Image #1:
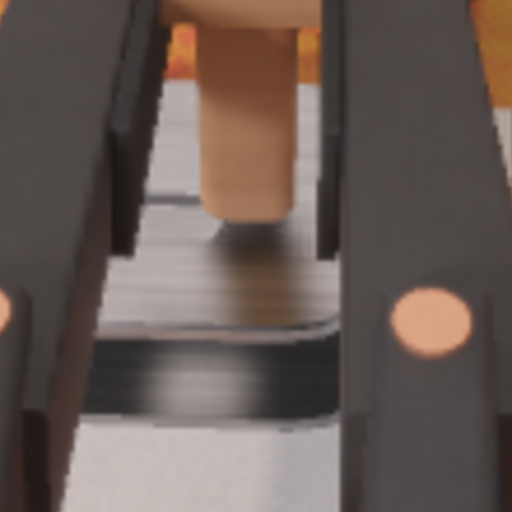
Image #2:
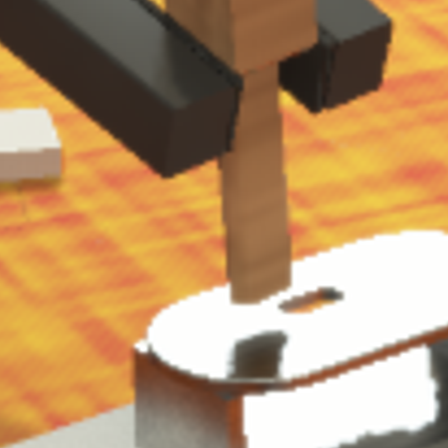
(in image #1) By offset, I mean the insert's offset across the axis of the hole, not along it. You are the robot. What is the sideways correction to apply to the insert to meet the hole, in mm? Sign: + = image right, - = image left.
-8.0 mm
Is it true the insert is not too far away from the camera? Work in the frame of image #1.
Yes
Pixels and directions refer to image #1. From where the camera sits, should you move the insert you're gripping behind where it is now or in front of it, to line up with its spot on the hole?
Behind
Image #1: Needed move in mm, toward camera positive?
-2.2 mm
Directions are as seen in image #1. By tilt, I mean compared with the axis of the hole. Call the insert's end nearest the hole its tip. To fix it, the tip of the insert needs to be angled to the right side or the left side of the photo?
It needs to be angled to the right side.
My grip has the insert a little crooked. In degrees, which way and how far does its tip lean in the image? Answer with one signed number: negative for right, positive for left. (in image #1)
4°
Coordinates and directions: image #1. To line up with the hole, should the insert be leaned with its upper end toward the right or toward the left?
Its upper end should be leaned toward the left.
